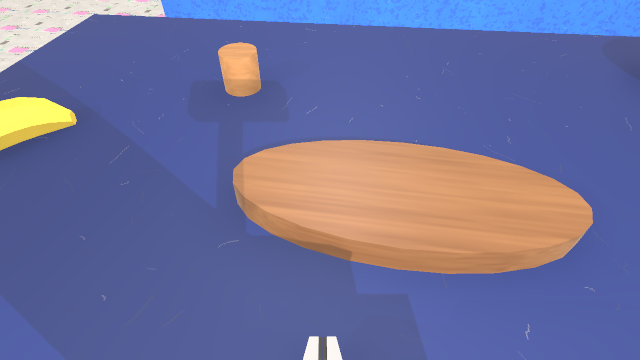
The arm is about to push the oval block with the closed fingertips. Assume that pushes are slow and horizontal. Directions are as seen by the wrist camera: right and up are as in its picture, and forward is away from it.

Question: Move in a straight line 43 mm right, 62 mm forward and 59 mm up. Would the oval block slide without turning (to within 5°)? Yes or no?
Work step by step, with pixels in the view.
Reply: The push goes from (322, 359) to (395, 207).
In the view, it goes mostly up.
The center of mass is at (399, 198). Projected to the push's height, it's at (400, 194).
The push's line passes through the center of mass.
Pushing up, through the center of mass, slides it with almost no turn.
Answer: Yes
